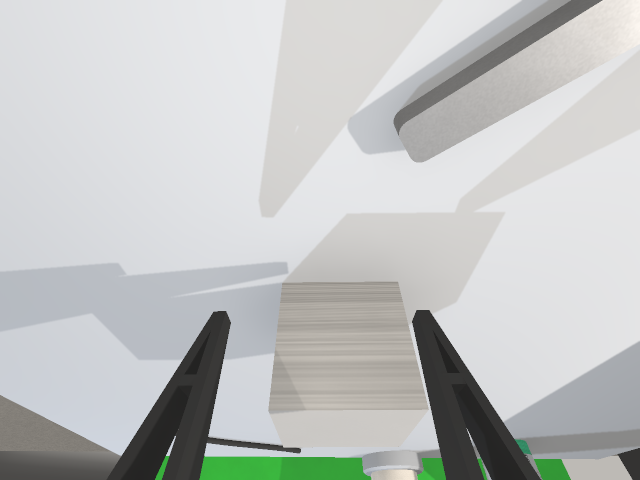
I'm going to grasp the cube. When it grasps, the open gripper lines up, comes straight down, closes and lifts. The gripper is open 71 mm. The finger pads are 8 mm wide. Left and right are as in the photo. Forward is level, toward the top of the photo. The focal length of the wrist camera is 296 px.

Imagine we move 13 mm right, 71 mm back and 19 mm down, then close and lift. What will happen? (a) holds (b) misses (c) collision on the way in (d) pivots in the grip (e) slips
a

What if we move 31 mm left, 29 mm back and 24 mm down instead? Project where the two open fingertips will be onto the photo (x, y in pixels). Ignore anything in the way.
[190, 306] and [329, 305]

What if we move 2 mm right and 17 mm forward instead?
[223, 291] and [430, 289]

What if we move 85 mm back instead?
[260, 395] and [381, 394]

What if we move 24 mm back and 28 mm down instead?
[250, 294] and [390, 293]

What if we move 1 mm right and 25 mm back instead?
[243, 347] and [404, 346]

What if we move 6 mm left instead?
[212, 317] and [398, 315]

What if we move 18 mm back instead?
[238, 340] and [404, 339]
